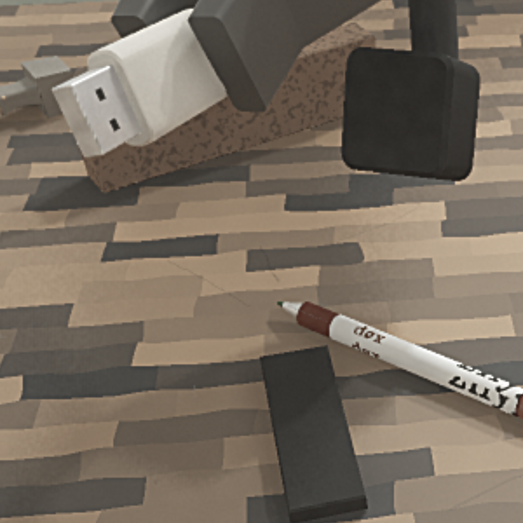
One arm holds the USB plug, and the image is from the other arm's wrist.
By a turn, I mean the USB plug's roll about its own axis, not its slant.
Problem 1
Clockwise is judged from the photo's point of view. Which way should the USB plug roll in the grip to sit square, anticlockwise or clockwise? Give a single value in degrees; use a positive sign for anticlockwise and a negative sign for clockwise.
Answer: -11
